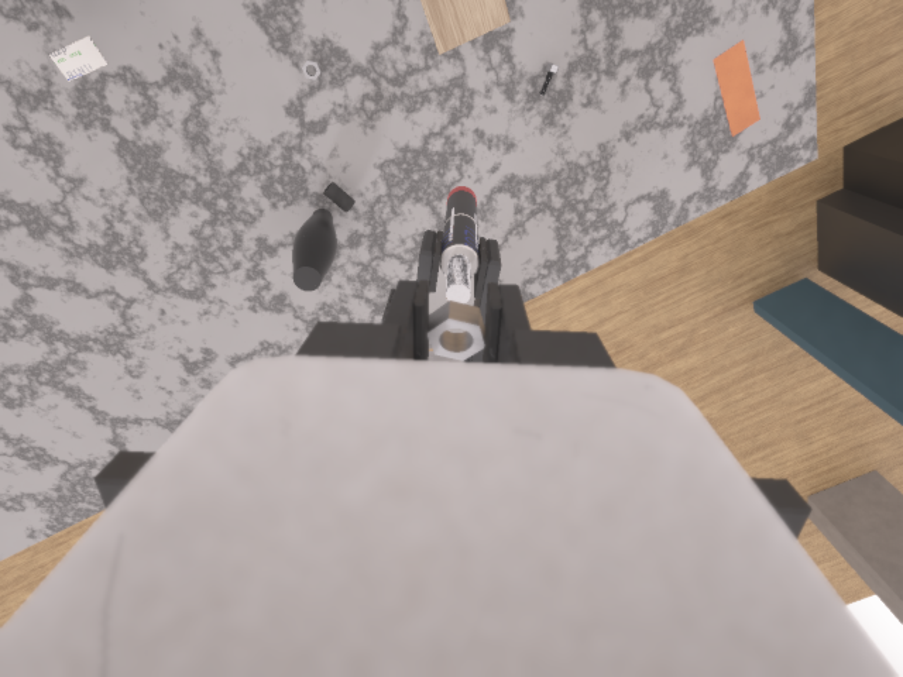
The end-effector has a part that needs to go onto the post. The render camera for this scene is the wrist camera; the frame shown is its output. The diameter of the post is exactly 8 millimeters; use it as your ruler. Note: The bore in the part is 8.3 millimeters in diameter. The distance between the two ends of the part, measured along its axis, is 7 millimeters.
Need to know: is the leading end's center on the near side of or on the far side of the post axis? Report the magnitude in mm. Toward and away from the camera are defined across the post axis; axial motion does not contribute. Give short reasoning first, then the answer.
Leading end at (457, 321), post at (458, 295)
Gap along the axis ≈ 29.4 mm
Pushed straight on, it lands at (459, 272)
Its miss has a component of 22.3 px to the near side
Scale that way ≈ 2.95 px/mm
Offset = 22.3 / 2.95 = 7.6 mm
Answer: Near side, 7.6 mm
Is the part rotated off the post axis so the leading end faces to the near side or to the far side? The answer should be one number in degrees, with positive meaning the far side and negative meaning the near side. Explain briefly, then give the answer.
If it were straight, the part would be seen about 30° from end-on
It's seen about 43° from end-on
Its tail end leans 43 - 30 = 13° to the far side, so its leading end points to the near side
Answer: -13
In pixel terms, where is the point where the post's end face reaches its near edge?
(458, 284)
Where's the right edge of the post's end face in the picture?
(470, 295)
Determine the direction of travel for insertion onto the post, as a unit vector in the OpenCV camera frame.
[0.03, -0.53, 0.85]
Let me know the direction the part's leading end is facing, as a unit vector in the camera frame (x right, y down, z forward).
[0.04, -0.71, 0.70]
